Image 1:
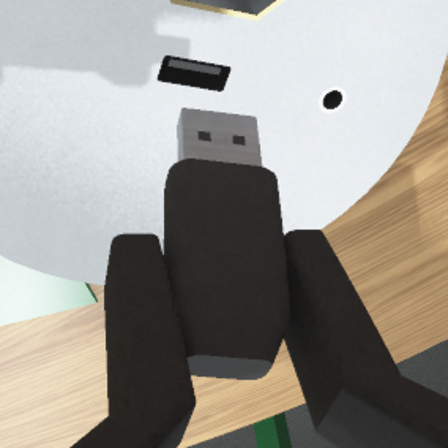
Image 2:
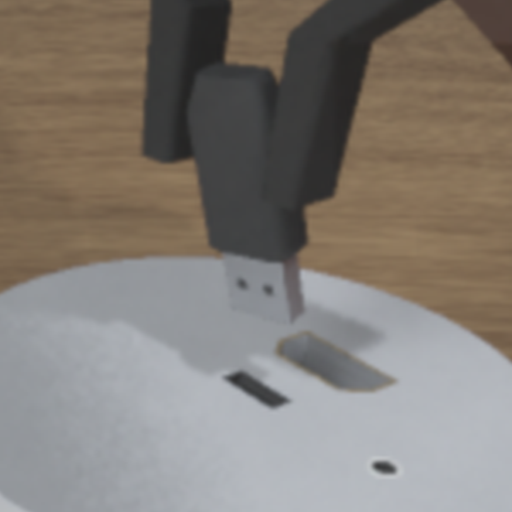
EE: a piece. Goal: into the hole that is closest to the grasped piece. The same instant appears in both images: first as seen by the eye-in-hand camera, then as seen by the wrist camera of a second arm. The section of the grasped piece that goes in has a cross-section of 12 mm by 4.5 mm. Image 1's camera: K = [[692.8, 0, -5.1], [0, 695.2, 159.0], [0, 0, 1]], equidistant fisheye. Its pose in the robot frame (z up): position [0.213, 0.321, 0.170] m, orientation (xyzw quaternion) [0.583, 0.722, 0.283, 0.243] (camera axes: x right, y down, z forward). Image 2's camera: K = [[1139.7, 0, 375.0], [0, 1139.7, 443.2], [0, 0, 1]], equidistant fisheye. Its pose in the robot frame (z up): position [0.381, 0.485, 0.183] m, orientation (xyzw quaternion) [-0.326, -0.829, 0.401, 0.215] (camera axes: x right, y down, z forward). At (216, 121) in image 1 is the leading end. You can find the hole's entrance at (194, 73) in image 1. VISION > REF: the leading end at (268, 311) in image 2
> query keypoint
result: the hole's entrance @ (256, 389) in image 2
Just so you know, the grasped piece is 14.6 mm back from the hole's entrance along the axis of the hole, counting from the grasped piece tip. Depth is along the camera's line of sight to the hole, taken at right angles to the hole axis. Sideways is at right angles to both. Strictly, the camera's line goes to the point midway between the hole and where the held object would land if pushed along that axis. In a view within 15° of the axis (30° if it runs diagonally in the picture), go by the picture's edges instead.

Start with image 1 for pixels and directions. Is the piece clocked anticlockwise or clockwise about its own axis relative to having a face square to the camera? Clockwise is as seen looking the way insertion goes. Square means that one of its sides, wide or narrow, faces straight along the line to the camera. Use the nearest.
clockwise
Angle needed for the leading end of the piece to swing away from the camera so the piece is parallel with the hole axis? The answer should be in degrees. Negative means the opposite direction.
6.4
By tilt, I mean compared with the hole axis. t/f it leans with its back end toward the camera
false
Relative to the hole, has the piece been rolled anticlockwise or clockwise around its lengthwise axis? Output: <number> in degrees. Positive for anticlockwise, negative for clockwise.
9.1
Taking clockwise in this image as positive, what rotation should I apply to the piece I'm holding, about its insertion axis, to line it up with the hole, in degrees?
+9.1°
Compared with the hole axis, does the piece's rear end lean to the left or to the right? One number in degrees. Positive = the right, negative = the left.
-14.6
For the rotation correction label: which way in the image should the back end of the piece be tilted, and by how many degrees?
Right, 14.6°
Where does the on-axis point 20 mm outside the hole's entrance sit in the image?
(225, 141)
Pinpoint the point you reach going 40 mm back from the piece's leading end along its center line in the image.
(226, 361)
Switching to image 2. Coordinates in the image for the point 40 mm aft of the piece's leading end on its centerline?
(234, 76)
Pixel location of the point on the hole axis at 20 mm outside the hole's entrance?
(272, 280)
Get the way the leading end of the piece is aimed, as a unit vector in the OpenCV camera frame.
[0.08, 0.80, 0.59]
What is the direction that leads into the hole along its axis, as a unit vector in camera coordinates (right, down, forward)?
[-0.18, 0.85, 0.50]
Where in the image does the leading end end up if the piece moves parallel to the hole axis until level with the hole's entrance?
(256, 389)
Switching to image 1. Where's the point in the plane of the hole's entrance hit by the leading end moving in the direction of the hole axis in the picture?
(194, 73)
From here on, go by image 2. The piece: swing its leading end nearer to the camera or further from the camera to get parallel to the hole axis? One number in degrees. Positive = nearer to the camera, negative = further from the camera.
5.8
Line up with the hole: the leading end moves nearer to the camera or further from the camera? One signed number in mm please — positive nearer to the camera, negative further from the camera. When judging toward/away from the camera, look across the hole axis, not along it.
0.0
